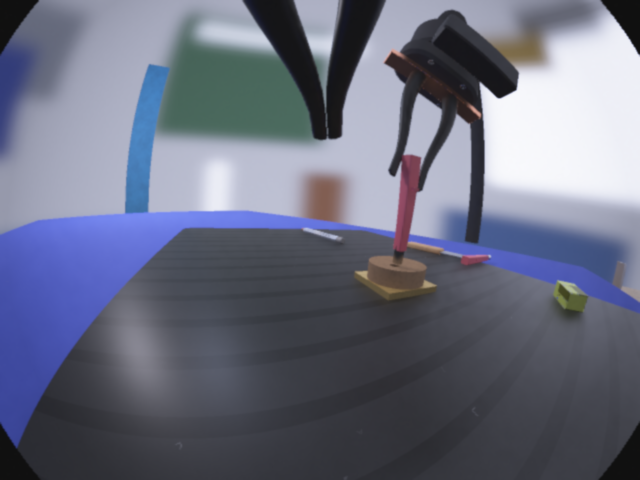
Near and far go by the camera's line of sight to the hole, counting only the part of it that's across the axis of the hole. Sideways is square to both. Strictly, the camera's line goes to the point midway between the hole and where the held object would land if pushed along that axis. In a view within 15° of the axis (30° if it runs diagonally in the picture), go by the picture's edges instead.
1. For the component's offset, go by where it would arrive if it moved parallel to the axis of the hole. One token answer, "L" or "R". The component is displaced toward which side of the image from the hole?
R
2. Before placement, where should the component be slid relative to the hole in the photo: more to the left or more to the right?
It should be slid more to the left.
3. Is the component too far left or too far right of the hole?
right
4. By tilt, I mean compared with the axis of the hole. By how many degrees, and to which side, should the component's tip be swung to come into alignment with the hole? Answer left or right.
2 degrees, right
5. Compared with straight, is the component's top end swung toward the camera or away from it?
The top end is swung toward the camera.
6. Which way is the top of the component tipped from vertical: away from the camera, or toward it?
toward
